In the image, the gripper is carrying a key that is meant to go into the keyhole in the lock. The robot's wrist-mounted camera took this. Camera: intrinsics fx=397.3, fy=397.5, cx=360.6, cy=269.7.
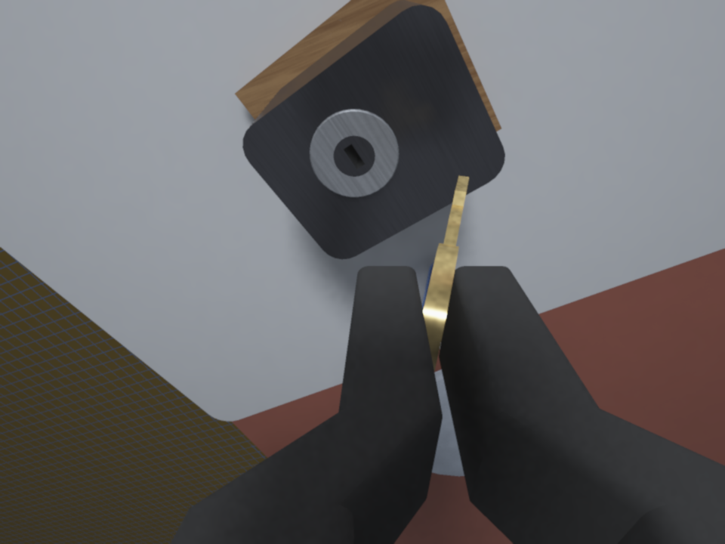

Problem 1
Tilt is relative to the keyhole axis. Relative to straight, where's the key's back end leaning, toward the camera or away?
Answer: It's leaning away from the camera.
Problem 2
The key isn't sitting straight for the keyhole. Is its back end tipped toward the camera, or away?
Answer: Away
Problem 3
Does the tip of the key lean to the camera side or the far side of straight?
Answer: It leans to the camera side, by 9°.
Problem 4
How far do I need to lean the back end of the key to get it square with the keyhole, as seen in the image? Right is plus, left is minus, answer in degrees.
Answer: 20°
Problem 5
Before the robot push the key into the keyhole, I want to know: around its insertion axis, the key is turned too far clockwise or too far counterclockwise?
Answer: Too far clockwise
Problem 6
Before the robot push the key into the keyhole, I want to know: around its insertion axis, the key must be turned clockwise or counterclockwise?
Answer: Counterclockwise
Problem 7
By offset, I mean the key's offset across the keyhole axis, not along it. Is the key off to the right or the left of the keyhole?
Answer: It's off to the right.
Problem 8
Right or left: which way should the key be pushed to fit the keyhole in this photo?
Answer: It should be pushed to the left.
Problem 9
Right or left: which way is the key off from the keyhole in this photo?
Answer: It's off to the right.
